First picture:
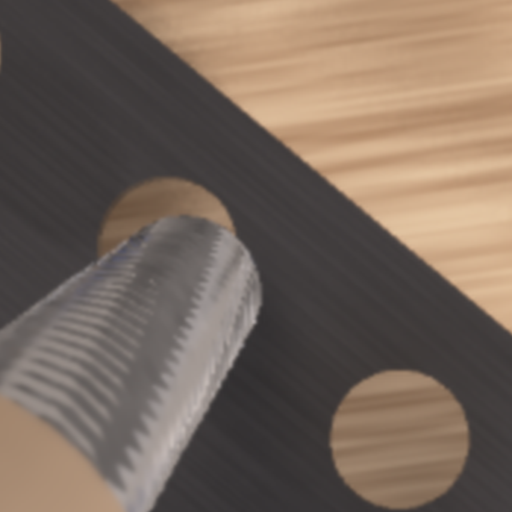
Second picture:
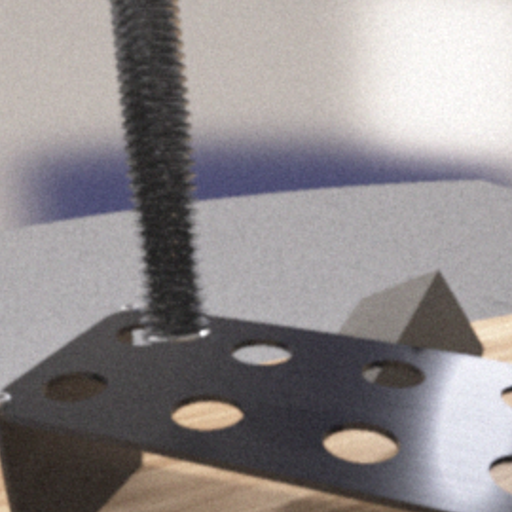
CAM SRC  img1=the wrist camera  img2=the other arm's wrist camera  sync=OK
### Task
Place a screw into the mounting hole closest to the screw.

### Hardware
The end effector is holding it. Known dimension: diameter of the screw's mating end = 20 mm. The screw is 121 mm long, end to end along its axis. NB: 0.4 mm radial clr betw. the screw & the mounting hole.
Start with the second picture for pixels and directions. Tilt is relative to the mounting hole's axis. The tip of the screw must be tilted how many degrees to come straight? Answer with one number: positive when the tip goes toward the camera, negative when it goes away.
-16.0°
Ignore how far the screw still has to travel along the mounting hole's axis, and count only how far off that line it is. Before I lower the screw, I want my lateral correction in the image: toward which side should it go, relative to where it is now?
The right.
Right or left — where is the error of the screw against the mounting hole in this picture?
Left
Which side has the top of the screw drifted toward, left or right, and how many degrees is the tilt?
Left, 2.3°
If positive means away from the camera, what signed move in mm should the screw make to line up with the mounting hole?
-6.1 mm
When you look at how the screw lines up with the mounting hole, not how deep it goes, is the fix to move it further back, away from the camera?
No
